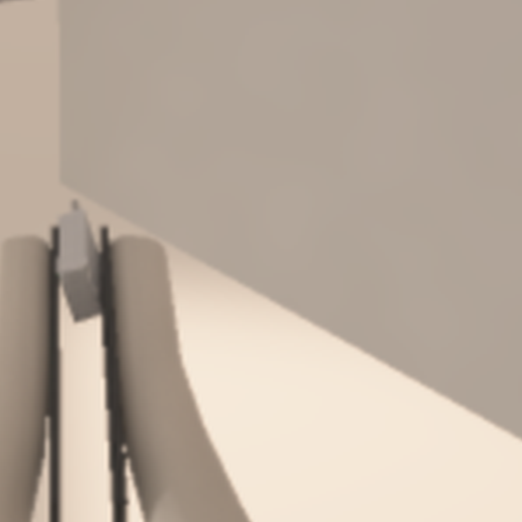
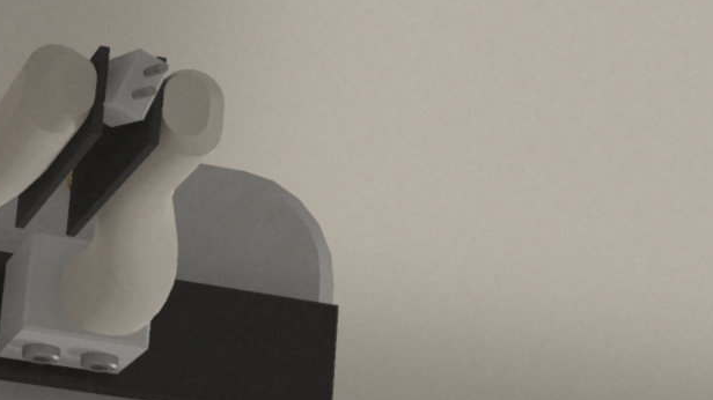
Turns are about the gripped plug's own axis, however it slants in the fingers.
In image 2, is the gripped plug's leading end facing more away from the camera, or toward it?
Toward
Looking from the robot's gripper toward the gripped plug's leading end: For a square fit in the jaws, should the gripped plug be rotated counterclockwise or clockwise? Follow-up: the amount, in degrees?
18° clockwise
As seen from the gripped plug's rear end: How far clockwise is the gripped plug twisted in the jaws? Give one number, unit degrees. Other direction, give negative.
-18
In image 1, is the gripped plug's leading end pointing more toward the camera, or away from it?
Away
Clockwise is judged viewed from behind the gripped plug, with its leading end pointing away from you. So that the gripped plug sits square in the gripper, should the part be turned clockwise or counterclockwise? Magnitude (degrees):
18° clockwise
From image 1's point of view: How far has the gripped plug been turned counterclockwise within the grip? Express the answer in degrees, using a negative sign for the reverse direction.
18
